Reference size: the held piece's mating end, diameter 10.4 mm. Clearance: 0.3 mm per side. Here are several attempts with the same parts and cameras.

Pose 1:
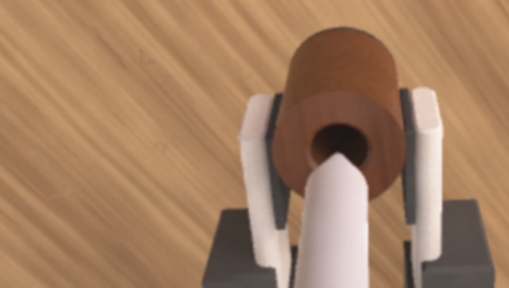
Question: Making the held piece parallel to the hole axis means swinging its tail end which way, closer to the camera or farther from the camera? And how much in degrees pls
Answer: 0°

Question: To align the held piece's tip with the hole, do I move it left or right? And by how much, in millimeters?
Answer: 0.1 mm right
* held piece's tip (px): (337, 159)
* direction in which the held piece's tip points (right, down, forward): [-0.01, -0.41, 0.91]

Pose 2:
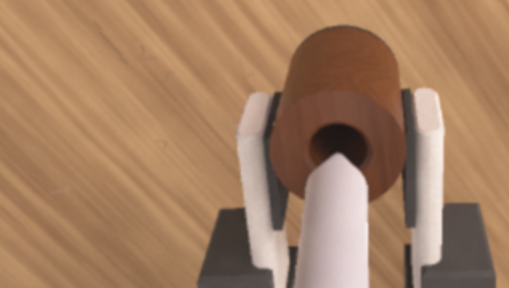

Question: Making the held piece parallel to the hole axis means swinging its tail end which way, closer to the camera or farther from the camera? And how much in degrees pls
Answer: 0°

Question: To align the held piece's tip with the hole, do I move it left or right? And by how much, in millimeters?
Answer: 0.2 mm left
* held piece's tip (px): (337, 159)
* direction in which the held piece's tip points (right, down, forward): [-0.01, -0.41, 0.91]

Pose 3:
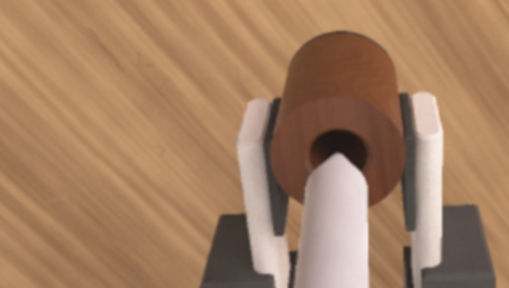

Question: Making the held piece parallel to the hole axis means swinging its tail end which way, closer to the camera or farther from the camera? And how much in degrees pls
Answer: 0°

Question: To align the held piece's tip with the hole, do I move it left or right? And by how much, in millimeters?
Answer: 0.0 mm
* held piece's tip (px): (337, 159)
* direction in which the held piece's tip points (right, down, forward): [-0.01, -0.41, 0.91]

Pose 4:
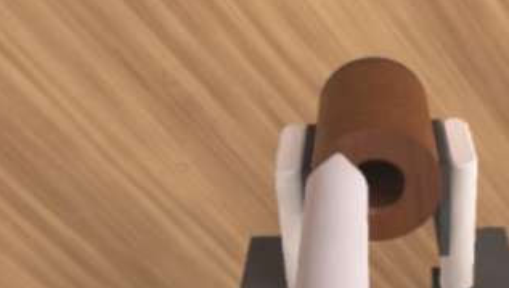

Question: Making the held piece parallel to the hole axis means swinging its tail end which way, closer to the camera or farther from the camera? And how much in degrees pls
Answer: 0°

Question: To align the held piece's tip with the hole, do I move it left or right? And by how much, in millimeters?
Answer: 7.2 mm right
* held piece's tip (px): (337, 159)
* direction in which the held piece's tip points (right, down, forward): [-0.01, -0.41, 0.91]

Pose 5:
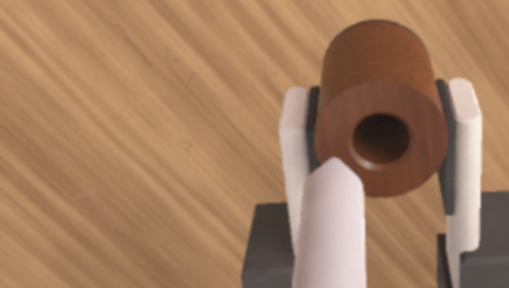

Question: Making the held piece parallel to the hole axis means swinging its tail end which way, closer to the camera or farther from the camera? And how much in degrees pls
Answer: 1° farther

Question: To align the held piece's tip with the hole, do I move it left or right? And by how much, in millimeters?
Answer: 8.8 mm right
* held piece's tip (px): (334, 163)
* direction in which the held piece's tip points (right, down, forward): [-0.02, -0.40, 0.92]

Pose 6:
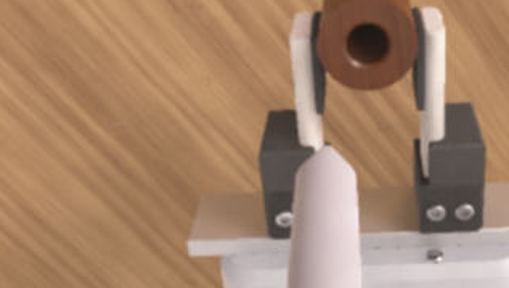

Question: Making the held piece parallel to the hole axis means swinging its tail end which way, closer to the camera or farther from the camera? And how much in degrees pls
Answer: 2° closer

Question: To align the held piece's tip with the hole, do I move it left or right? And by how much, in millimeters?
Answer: 8.1 mm right
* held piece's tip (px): (326, 151)
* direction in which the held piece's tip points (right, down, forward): [-0.04, -0.45, 0.89]

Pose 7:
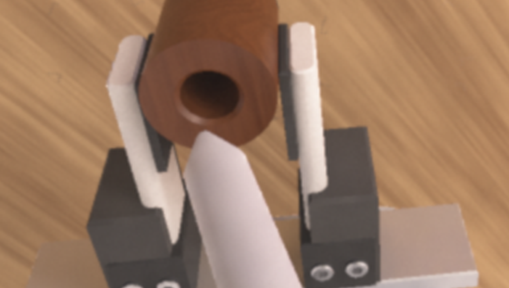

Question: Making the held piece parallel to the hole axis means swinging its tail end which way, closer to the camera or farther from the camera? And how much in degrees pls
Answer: 4° farther
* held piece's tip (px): (204, 137)
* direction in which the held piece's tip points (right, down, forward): [-0.39, -0.51, 0.77]

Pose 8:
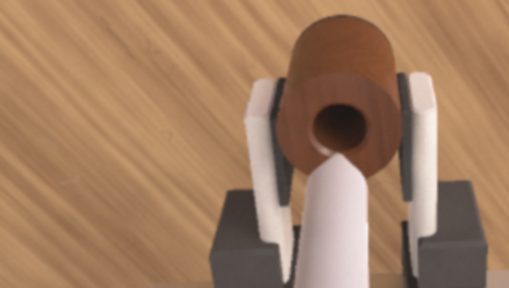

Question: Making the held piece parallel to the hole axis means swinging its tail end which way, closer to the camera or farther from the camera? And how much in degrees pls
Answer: 0°

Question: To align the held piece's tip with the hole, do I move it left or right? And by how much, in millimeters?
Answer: 0.0 mm
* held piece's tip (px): (337, 159)
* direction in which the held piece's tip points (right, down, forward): [-0.01, -0.41, 0.91]
